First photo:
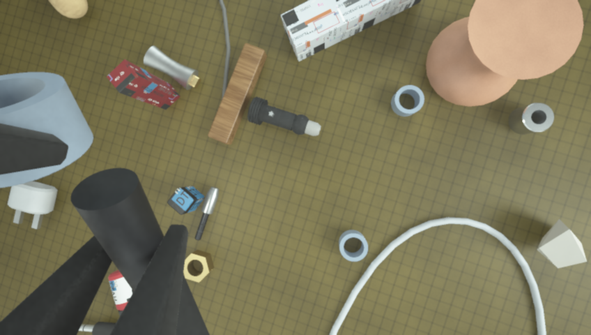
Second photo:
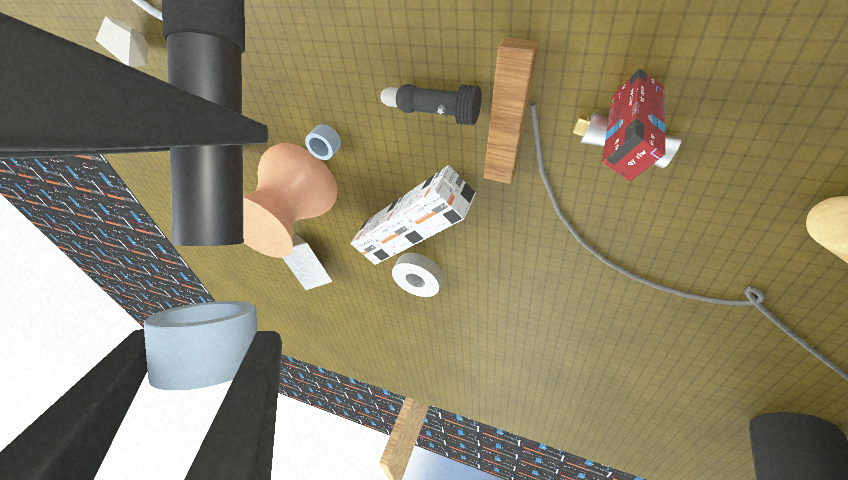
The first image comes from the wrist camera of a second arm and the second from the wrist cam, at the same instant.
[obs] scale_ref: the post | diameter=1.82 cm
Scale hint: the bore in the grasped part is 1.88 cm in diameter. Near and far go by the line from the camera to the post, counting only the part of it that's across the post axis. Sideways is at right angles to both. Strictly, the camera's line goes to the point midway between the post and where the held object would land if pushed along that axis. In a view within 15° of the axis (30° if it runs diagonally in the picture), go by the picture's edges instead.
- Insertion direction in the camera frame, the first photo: [-0.02, 0.76, 0.64]
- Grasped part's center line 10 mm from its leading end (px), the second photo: [205, 349]
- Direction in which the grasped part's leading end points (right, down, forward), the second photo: [-0.03, -1.00, -0.08]
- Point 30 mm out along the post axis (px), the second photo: [211, 345]
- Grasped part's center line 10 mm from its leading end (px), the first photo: [8, 116]
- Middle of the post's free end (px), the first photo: [105, 187]
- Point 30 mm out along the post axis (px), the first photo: [55, 96]
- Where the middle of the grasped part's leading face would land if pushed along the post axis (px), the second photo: [201, 246]
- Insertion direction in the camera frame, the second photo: [0.02, -1.00, -0.07]
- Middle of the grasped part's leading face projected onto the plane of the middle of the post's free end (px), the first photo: [67, 201]
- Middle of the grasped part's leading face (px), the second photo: [202, 312]
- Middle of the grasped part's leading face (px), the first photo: [33, 152]
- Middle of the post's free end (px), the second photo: [209, 242]
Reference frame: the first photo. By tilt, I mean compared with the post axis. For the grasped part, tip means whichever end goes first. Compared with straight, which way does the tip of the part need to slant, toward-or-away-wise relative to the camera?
Away from the camera
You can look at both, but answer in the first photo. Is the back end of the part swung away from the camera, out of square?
Yes
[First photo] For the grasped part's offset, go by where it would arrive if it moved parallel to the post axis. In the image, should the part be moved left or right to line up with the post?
Right
